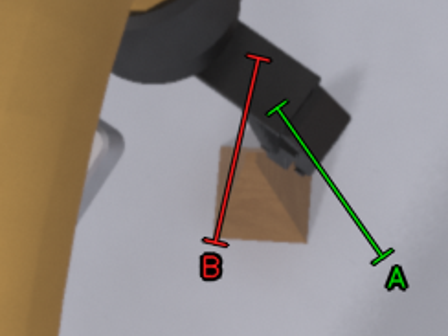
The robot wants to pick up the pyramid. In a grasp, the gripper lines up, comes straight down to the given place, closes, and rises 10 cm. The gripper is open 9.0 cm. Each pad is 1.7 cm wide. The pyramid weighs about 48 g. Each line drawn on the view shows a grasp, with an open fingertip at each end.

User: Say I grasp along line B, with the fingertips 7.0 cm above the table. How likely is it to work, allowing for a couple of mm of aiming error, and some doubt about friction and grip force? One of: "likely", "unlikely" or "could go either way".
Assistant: likely
